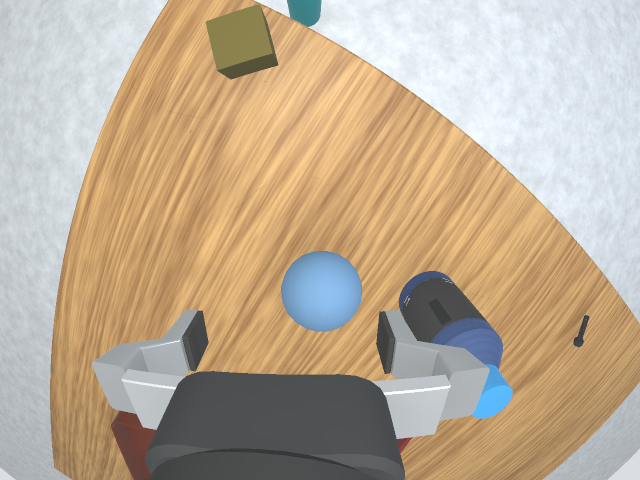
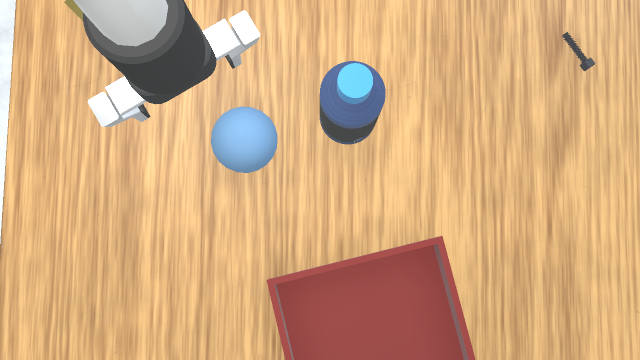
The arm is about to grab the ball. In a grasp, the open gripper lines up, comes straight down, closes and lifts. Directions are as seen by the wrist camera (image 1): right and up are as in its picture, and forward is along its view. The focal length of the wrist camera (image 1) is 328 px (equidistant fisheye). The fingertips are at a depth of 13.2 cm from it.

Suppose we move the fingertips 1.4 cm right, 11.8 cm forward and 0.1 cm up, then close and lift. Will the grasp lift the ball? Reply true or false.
true
